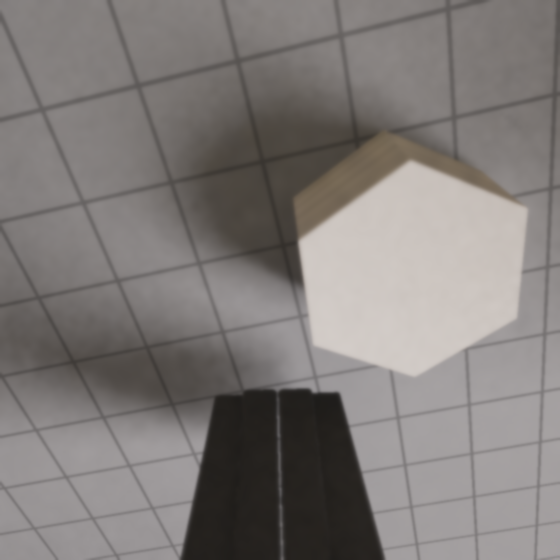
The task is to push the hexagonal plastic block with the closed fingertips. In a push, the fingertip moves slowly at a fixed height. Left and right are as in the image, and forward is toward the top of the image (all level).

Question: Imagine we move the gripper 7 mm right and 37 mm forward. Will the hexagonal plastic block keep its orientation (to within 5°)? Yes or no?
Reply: No
